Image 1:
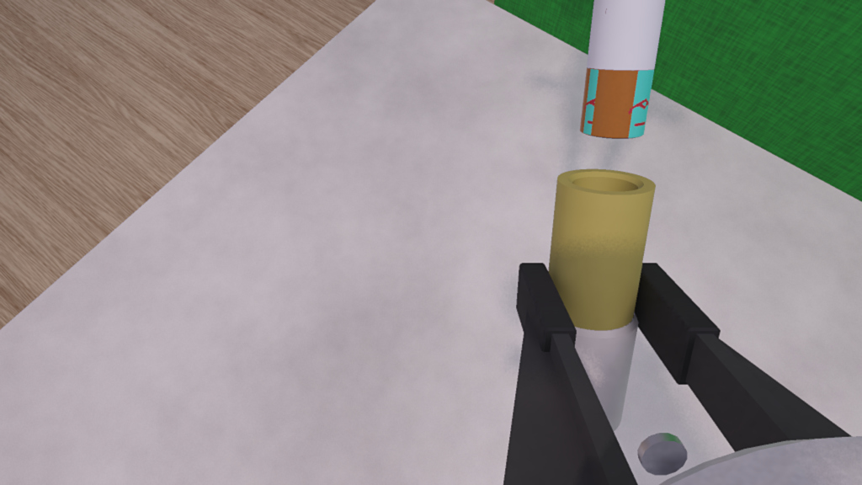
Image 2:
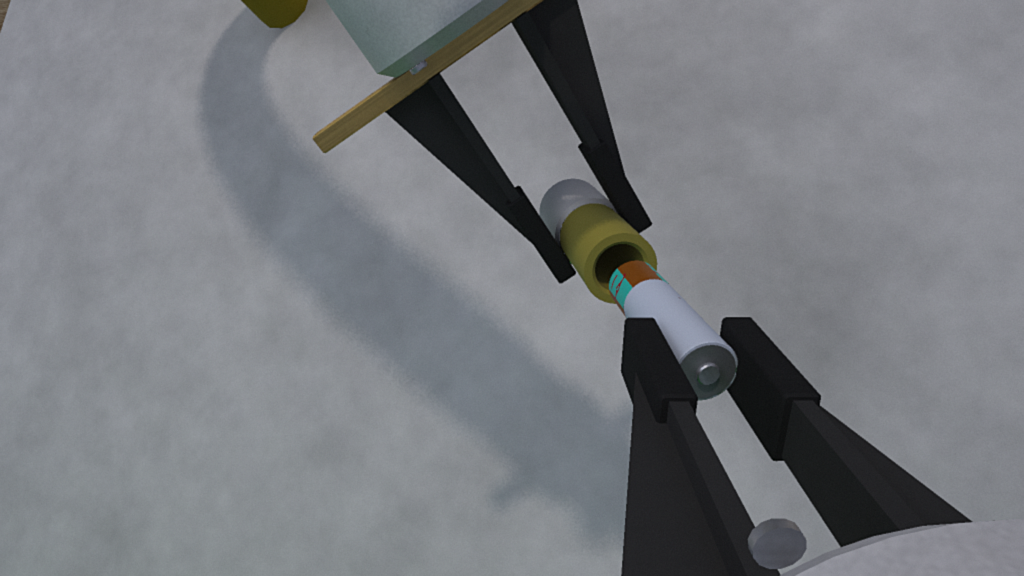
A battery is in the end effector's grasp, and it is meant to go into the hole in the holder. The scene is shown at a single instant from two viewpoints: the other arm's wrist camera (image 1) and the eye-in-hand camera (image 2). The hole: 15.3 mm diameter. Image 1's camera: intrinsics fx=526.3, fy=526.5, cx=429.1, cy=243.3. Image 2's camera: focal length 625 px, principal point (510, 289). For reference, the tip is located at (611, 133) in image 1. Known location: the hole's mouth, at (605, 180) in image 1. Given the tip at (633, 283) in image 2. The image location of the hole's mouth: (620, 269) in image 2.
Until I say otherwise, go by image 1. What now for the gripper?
It's lined up and straight, so push it straight in.
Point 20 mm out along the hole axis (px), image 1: (616, 95)
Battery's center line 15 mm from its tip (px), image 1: (620, 65)
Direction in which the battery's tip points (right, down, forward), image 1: [0.00, 0.92, 0.38]
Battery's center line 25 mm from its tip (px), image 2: (664, 321)
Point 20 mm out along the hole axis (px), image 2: (642, 294)
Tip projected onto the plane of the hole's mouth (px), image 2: (621, 269)
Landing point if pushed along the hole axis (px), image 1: (604, 180)
